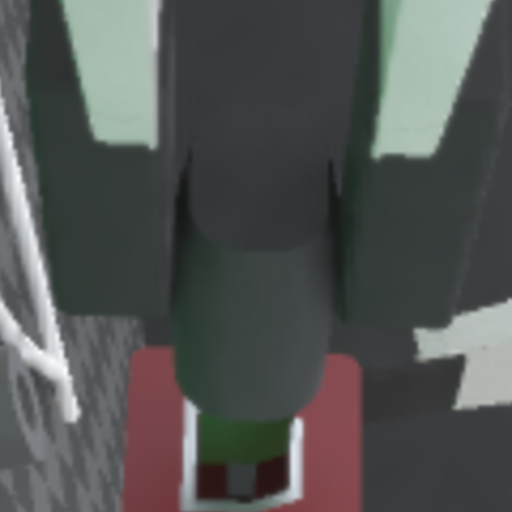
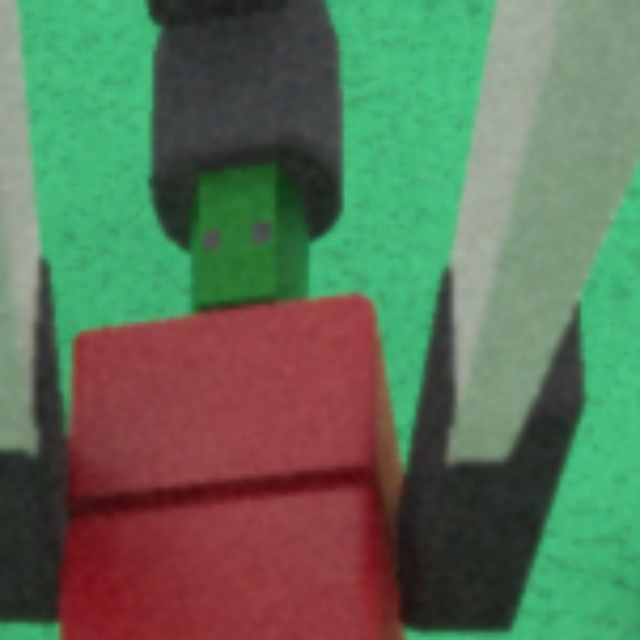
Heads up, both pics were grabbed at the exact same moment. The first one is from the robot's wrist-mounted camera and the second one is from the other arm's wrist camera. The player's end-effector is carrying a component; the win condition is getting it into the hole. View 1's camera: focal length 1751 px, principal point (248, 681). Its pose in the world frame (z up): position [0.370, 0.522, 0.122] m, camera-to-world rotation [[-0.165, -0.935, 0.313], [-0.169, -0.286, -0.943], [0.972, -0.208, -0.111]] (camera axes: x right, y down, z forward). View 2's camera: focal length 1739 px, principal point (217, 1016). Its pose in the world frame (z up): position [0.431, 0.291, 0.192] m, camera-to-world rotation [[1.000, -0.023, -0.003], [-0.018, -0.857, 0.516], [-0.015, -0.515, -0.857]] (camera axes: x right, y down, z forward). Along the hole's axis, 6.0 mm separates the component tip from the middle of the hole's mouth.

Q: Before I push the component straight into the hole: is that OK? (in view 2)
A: Yes. It's lined up and straight, so guide it straight in.
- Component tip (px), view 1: (244, 420)
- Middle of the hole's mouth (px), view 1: (242, 456)
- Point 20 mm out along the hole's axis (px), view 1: (250, 326)
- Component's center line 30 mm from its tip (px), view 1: (259, 189)
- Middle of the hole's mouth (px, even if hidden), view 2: (245, 408)
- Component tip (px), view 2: (245, 338)
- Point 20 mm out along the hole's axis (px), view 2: (247, 183)
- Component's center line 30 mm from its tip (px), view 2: (248, 18)
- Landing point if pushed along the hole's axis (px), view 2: (245, 408)
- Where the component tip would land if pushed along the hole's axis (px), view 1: (242, 456)
